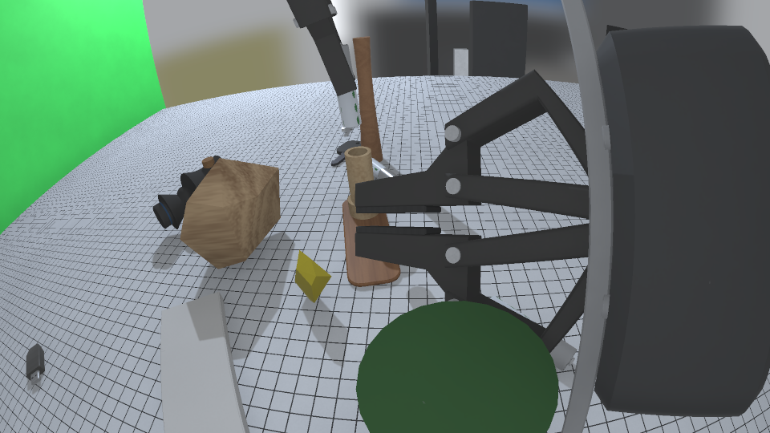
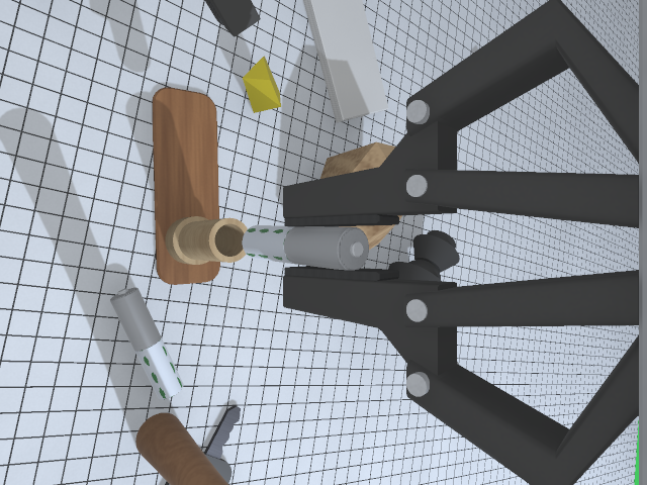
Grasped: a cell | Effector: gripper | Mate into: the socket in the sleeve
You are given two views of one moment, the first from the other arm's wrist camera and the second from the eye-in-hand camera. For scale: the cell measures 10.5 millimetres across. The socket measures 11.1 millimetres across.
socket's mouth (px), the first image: (357, 151)
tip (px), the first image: (352, 125)
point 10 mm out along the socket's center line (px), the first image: (355, 135)
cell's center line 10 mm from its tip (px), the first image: (349, 107)
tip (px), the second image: (256, 242)
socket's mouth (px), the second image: (230, 240)
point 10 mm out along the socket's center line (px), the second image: (243, 240)
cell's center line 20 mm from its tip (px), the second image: (294, 244)
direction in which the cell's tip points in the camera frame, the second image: [-0.64, -0.04, 0.76]
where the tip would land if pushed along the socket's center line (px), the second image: (234, 242)
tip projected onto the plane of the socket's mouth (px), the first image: (355, 151)
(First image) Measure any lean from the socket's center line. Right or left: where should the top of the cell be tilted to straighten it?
right
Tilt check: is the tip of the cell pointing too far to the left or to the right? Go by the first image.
right
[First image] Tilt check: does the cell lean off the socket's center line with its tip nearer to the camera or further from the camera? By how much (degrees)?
2° nearer
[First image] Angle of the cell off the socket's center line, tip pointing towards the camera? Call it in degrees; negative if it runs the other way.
2
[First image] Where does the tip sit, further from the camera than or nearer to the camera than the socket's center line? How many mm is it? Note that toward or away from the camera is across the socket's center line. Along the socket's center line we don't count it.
1 mm further
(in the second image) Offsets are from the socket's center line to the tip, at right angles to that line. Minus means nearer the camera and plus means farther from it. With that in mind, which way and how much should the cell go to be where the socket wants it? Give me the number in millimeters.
-1 mm
